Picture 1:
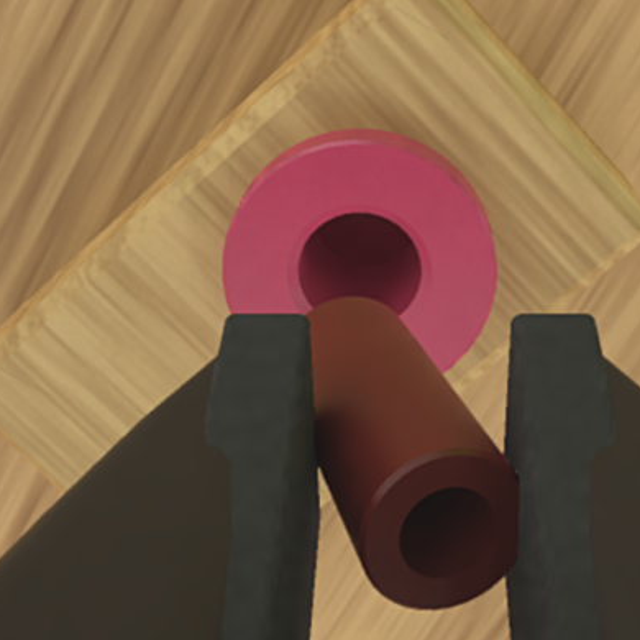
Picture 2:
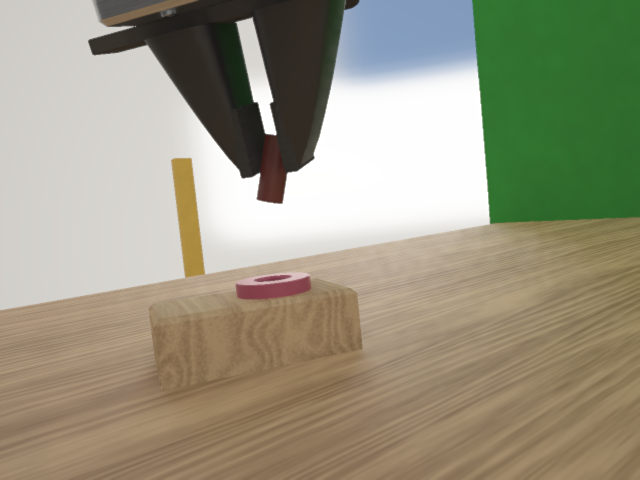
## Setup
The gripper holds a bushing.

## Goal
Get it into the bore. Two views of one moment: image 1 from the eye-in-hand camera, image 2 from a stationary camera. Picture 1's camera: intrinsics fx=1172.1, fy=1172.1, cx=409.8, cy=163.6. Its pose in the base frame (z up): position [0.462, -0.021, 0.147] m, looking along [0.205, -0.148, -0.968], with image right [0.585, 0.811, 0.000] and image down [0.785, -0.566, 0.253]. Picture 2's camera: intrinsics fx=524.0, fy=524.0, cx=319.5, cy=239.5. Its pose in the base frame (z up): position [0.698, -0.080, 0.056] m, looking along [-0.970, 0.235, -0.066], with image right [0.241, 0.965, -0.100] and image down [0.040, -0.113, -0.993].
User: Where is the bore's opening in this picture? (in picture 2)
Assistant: [272, 278]

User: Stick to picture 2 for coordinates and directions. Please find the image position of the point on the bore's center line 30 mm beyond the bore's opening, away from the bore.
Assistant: [264, 202]

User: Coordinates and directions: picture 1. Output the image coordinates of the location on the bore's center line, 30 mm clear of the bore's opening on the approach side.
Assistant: [344, 401]

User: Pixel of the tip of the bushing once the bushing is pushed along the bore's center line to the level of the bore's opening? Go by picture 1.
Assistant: [361, 242]

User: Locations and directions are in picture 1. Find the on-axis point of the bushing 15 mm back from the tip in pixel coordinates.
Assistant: [397, 447]

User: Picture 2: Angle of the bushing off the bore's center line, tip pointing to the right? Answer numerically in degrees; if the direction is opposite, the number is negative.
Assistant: -15

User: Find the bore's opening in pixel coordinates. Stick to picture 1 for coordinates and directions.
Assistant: [359, 274]

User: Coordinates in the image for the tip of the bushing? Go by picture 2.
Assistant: [269, 201]

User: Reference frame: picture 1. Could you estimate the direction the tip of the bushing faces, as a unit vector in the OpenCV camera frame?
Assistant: [-0.28, -0.24, 0.93]

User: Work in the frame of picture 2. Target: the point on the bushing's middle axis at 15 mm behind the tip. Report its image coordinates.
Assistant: [275, 163]

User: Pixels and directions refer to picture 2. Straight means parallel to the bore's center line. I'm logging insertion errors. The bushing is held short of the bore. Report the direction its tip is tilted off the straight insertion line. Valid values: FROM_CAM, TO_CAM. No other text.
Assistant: FROM_CAM

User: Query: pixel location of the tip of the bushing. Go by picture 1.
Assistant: [347, 360]

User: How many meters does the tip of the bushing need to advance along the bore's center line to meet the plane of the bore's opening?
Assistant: 0.0301 m

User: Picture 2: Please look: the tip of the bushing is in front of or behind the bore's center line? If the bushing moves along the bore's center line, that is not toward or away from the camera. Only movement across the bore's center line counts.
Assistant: behind

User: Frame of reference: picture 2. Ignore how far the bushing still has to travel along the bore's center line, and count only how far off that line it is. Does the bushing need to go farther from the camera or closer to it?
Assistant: Closer to the camera, by 3.1 mm.

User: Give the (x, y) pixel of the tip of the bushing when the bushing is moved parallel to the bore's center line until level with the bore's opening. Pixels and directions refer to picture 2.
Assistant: [277, 276]

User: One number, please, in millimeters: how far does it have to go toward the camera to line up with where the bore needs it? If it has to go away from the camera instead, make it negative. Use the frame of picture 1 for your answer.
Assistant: -3.7 mm

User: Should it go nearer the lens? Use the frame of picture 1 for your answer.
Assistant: No
